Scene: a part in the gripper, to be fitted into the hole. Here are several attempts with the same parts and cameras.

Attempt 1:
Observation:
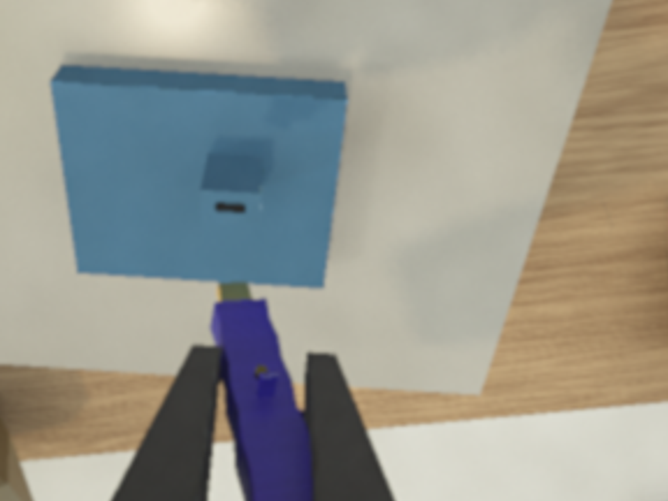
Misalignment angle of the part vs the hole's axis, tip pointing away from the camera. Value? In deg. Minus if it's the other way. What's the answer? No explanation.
+14.1

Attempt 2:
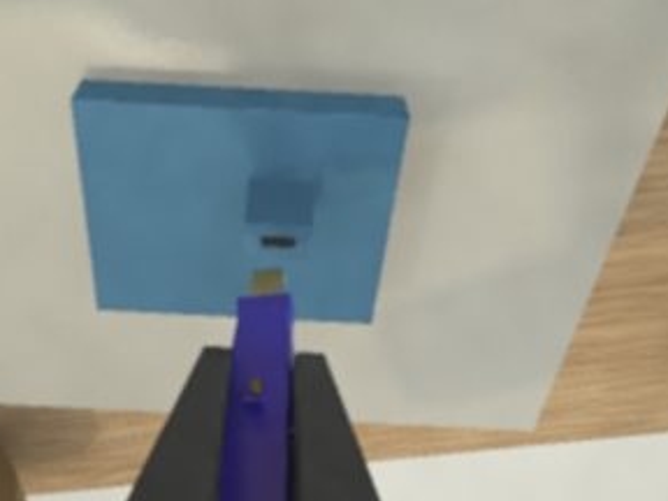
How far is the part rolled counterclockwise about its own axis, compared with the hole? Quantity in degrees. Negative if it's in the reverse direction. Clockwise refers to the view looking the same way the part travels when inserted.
+13.3
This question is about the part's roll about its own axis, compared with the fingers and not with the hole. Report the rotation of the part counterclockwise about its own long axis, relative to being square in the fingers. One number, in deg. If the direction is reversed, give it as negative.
+13.3
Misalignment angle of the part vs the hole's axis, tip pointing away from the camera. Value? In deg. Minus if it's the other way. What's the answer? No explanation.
0.0
